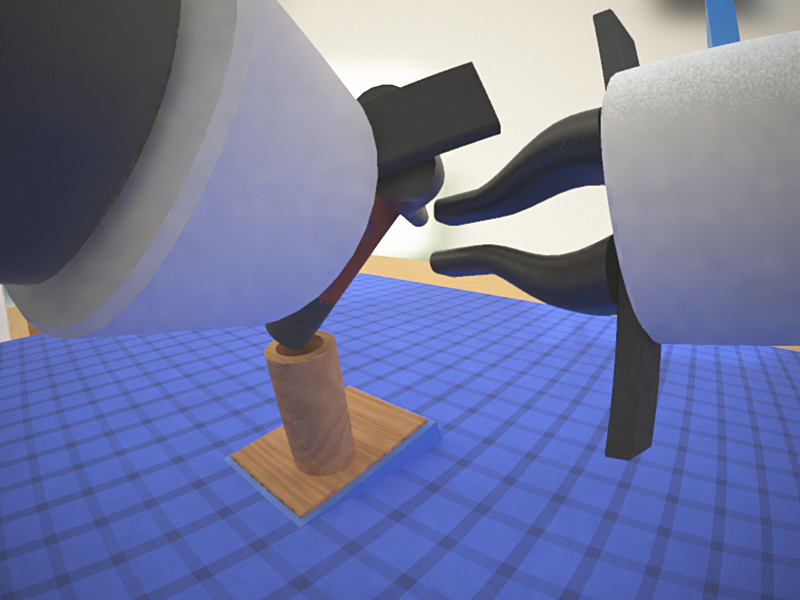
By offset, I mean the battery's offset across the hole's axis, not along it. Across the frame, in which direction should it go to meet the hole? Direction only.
right
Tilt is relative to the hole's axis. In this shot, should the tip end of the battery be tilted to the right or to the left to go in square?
It should be tilted to the right.
